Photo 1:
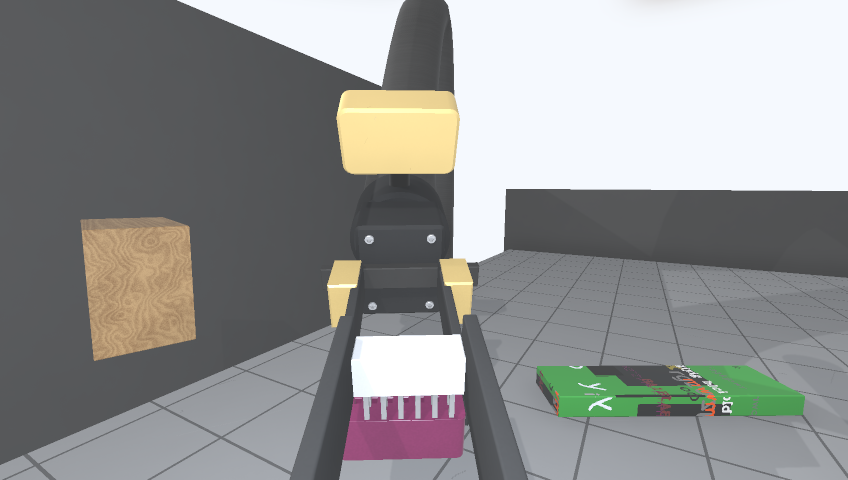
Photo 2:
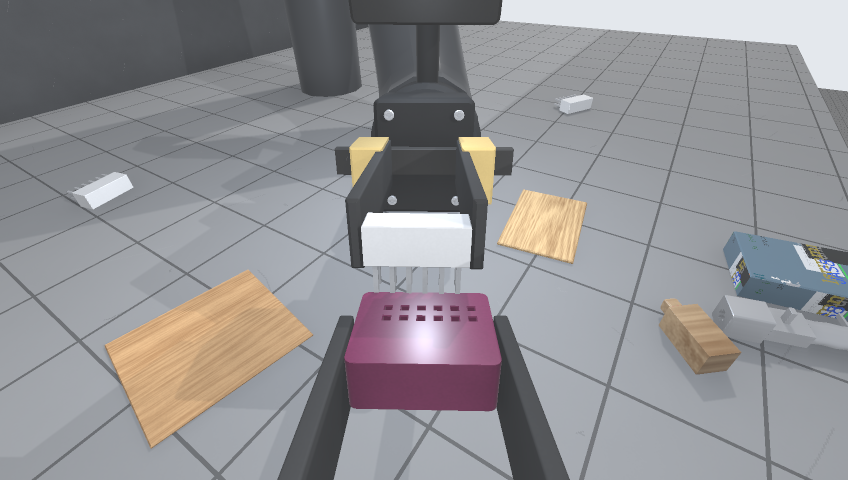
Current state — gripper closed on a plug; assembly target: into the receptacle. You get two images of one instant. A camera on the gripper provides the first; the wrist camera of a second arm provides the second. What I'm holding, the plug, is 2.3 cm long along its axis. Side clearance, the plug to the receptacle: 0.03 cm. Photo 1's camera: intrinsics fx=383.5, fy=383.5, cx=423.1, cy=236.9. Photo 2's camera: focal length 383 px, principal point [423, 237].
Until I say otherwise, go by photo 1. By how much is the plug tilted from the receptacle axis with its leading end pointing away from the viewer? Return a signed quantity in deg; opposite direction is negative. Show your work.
Leading end at [409, 410]
20 mm back along its center line: [408, 356]
If it were straight, that would be at [409, 356]
The difference has a component of 0.2 px toward the viewer
At about 2.19 px/mm, that's 0.2 / 2.19 = 0.1 mm
Its tail end leans asin(0.1 / 20) = 0° that way
Final answer: 0
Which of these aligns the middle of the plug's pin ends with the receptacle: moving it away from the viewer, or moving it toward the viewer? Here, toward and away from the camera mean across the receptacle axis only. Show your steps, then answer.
Photo 1: leading end at [409, 410], receptacle at [397, 394]
Photo 2: leading end at [417, 287], receptacle at [429, 312]
Let g be the gap along the axis, d the offset away from photo 1's camera, and s the offset to the right in photo 1
s ≈ 3.9 mm
In photo 1 it looks -4.7 mm out along the axis: 0.74 g + 0.67 d - 0.01 s = -4.7
In photo 2 it looks 7.9 mm out along the axis: 0.81 g - 0.59 d - 0.01 s = 7.9
Solving: g = 2.6 mm, d = -9.9 mm
Final answer: Away
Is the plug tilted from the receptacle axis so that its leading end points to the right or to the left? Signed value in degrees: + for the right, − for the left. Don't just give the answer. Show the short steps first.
Leading end at [409, 410]
20 mm back along its center line: [408, 356]
If it were straight, that would be at [409, 356]
The difference has a component of 0.5 px to the left
At about 3.44 px/mm, that's 0.5 / 3.44 = 0.1 mm
Its tail end leans asin(0.1 / 20) = 0° that way
Final answer: 0
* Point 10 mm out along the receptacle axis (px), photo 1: [396, 369]
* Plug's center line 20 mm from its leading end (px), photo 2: [417, 230]
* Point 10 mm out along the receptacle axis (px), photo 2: [429, 284]
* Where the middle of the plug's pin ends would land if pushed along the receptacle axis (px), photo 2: [417, 294]
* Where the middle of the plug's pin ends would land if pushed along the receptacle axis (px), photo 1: [409, 416]
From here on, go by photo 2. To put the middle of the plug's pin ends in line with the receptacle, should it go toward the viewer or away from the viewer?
Toward
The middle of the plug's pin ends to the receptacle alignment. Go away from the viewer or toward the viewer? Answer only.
Toward
